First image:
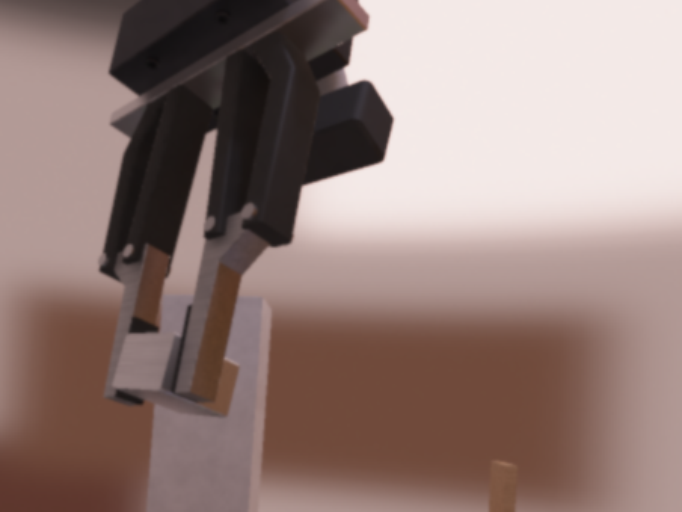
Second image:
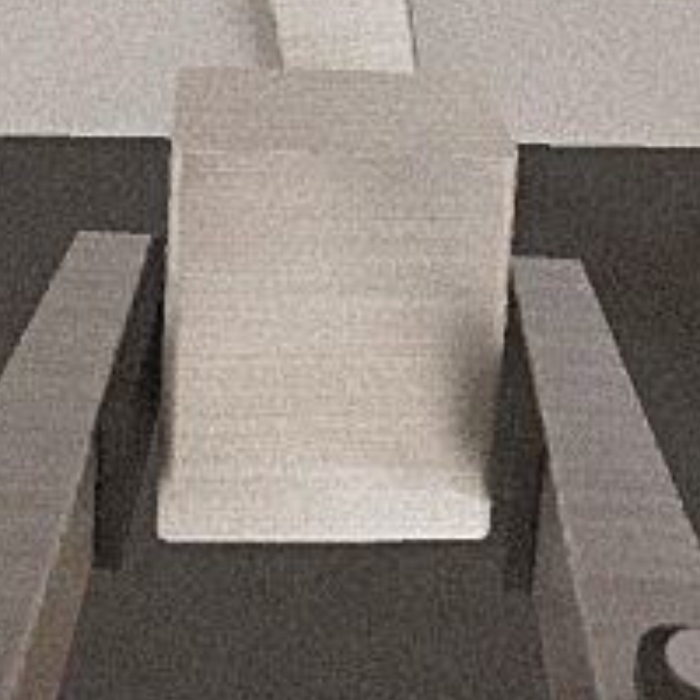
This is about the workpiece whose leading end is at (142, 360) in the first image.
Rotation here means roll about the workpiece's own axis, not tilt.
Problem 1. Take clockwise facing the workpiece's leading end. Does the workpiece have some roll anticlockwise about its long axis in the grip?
no
